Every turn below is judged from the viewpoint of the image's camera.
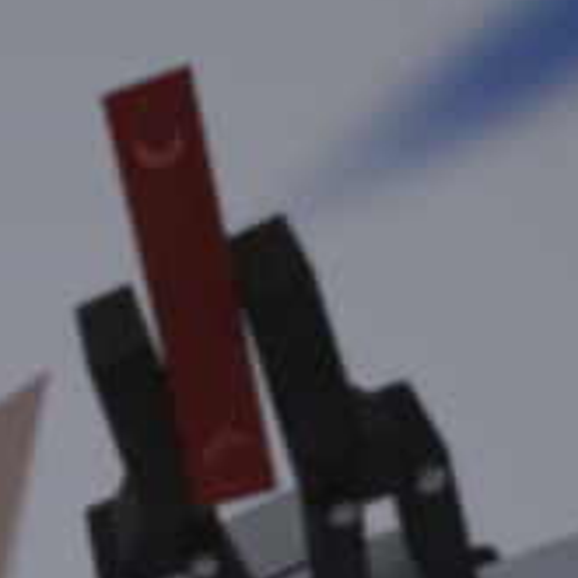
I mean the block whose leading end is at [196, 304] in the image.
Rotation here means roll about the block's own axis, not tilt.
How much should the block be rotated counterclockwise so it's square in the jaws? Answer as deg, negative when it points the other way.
7
